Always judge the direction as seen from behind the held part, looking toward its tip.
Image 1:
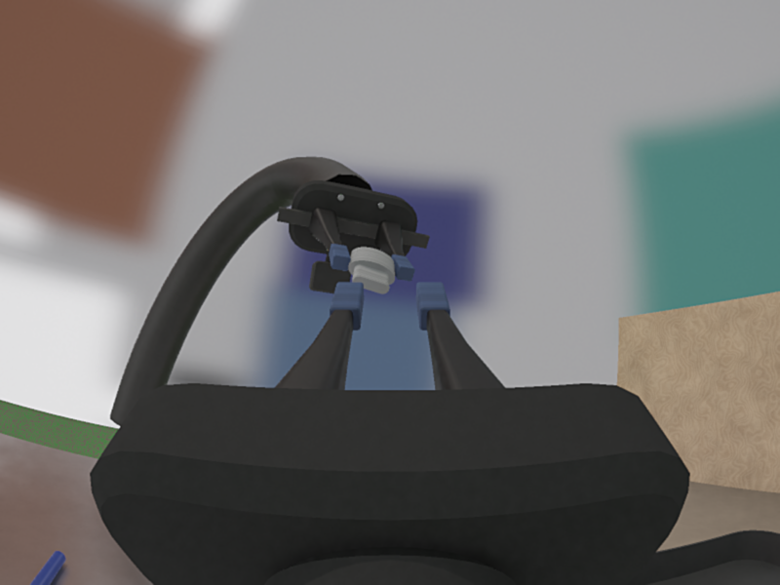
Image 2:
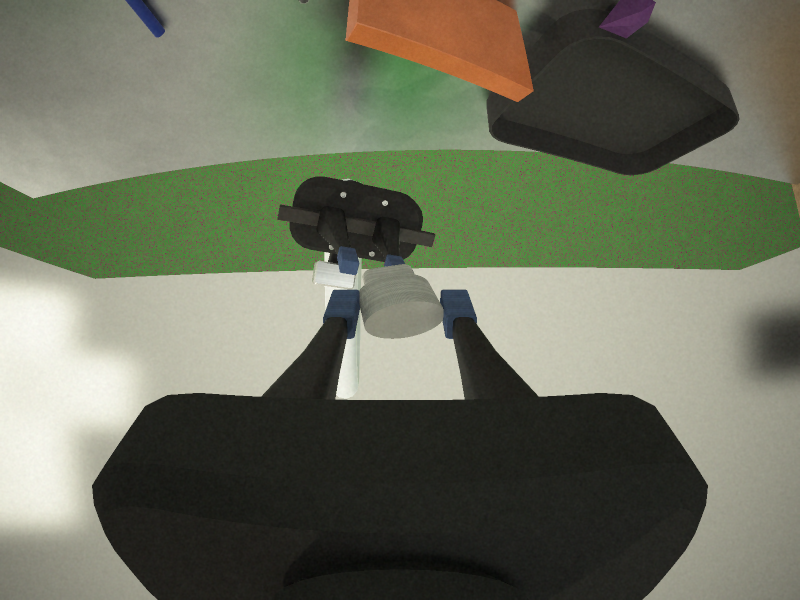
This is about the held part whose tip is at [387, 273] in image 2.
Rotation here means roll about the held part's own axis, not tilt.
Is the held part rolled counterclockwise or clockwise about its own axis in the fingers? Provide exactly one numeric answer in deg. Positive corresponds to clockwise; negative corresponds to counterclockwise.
-4.2
